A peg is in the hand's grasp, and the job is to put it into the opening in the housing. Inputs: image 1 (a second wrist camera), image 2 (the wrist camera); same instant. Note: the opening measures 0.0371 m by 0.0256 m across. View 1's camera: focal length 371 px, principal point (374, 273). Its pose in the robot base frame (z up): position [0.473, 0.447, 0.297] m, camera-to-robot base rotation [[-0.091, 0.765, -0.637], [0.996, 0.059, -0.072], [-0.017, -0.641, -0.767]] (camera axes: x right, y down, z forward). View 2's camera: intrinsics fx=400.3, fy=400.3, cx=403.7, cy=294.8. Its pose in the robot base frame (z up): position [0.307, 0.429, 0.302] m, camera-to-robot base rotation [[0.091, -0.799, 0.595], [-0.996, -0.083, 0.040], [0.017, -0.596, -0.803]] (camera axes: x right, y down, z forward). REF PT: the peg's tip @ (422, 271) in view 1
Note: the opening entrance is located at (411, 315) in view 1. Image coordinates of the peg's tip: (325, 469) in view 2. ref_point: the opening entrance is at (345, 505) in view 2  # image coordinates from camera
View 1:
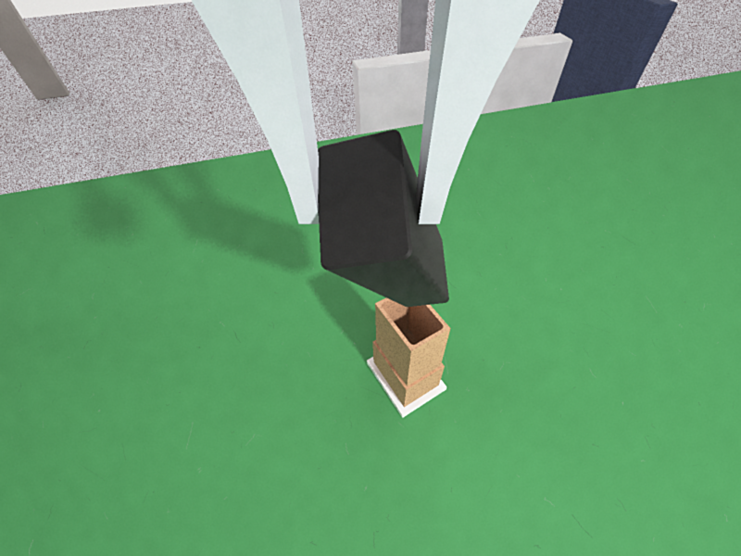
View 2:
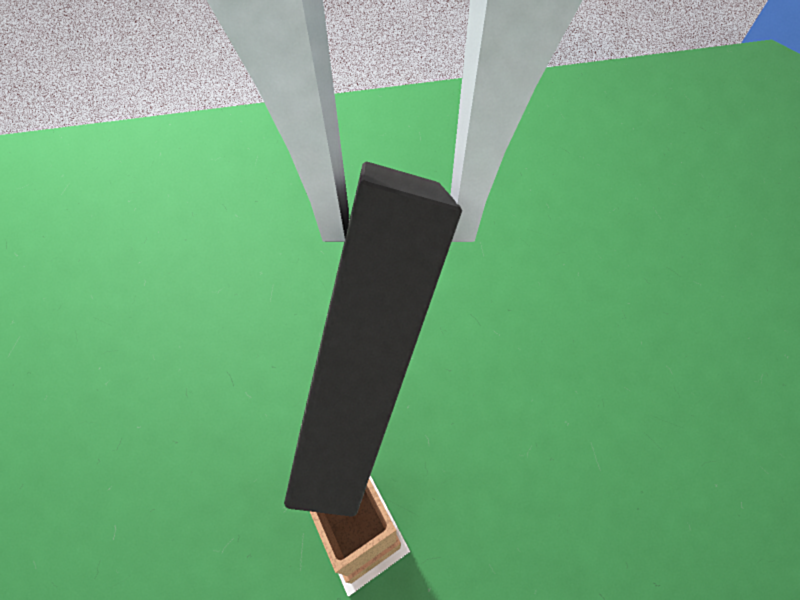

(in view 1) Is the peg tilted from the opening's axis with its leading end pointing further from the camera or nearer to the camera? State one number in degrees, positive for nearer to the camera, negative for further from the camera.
-31

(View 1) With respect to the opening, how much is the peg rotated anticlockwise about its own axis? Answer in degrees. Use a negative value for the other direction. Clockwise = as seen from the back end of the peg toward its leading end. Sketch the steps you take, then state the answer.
Across its leading end, its midline runs from (401, 274) to (444, 269)
Matched to the opening, that would run from (405, 285) to (439, 258)
So it's rolled about 32° clockwise
Answer: -32

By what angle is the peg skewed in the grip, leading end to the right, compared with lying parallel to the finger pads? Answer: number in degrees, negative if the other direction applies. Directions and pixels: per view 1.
16

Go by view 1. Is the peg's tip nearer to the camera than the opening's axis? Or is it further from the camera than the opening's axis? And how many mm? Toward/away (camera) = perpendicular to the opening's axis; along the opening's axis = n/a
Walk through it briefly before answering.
Leading end at (422, 271), opening at (411, 315)
Gap along the axis ≈ 49.3 mm
Pushed straight in, it lands at (416, 321)
Its miss has a component of 4.8 px nearer to the camera
Scale that way ≈ 1.29 px/mm
Offset = 4.8 / 1.29 = 3.7 mm
Answer: 3.7 mm nearer

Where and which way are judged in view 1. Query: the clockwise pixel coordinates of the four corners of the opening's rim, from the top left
(380, 304), (411, 288), (445, 327), (412, 346)

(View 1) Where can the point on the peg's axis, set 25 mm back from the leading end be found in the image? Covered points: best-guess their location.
(414, 262)

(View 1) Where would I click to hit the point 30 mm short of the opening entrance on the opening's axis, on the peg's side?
(414, 287)

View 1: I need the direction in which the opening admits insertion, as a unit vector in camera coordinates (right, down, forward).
[0.02, 0.64, 0.77]

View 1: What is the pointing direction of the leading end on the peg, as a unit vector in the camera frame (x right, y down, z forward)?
[0.28, 0.18, 0.94]

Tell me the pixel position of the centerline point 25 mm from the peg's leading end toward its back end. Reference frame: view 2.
(340, 419)

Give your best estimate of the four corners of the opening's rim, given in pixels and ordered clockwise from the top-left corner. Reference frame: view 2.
(304, 483), (351, 455), (389, 527), (338, 563)

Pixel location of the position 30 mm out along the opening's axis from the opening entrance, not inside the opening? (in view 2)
(337, 492)

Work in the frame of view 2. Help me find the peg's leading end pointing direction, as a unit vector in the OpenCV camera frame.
[-0.28, 0.88, 0.39]

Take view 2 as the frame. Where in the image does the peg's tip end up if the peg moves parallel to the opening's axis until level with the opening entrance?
(340, 495)
